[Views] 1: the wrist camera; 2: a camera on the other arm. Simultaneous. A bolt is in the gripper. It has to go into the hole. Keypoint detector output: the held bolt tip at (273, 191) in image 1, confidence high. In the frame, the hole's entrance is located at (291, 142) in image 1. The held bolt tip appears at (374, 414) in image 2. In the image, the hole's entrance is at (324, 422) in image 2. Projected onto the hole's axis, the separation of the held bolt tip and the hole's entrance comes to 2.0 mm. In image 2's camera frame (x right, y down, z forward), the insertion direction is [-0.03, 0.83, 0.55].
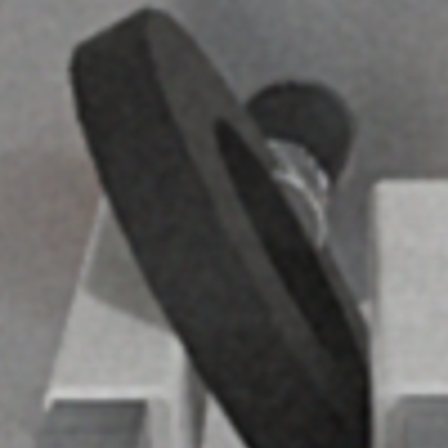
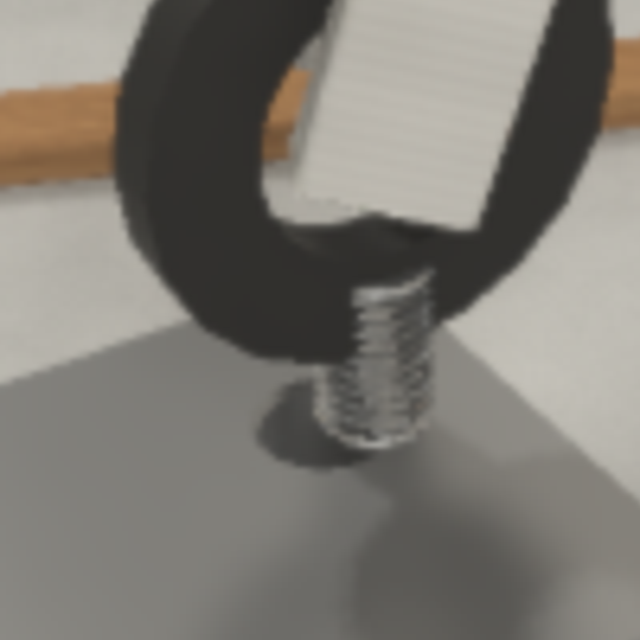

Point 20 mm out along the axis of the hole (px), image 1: (283, 184)
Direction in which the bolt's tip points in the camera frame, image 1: [-0.03, -0.18, 0.98]
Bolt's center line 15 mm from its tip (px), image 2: (373, 266)
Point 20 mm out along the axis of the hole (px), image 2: (320, 225)
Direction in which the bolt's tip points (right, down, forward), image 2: [-0.03, 0.83, 0.55]
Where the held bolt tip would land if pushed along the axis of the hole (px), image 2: (374, 433)
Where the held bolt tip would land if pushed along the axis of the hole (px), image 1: (274, 187)

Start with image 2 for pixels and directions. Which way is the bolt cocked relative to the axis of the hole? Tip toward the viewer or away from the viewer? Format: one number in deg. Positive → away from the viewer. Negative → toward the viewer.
0

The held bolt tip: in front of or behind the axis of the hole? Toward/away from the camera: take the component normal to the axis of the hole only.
In front

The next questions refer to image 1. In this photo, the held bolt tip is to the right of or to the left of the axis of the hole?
Left

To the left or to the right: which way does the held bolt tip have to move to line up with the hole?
Right
